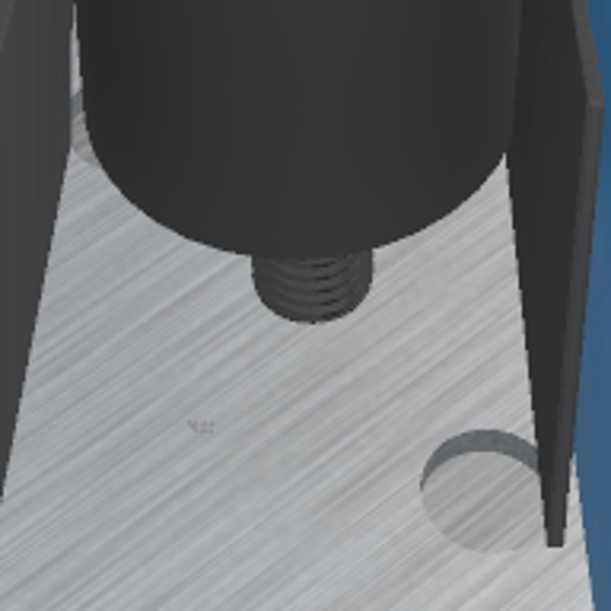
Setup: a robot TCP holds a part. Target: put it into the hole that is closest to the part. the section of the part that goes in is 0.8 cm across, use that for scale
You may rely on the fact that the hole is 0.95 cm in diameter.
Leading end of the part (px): [313, 277]
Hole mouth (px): [489, 490]
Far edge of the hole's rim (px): [494, 429]
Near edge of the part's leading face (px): [306, 325]
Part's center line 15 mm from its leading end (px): [304, 123]
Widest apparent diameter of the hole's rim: 139 px
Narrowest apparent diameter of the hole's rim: 122 px
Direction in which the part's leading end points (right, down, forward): [0.02, 0.73, 0.68]
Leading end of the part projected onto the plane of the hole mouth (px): [304, 428]

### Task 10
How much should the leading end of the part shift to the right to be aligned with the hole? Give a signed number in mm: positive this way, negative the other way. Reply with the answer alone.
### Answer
+13.2

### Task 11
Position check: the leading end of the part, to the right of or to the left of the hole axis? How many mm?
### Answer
13.2 mm left

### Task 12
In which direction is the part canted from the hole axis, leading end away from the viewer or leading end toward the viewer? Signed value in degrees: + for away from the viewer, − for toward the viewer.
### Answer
-4

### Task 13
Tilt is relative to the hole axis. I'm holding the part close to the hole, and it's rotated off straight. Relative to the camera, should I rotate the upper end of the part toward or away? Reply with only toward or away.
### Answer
toward

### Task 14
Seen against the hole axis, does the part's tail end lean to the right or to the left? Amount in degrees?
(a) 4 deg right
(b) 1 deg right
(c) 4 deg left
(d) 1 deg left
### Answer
c

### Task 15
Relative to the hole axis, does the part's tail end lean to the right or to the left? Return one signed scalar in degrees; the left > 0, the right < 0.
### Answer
+4

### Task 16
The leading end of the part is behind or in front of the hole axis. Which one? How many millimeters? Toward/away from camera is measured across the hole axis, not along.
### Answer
3.2 mm behind

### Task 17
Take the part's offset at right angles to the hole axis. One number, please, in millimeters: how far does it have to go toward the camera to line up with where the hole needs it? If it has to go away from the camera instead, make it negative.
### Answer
+3.2 mm
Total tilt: 6 deg
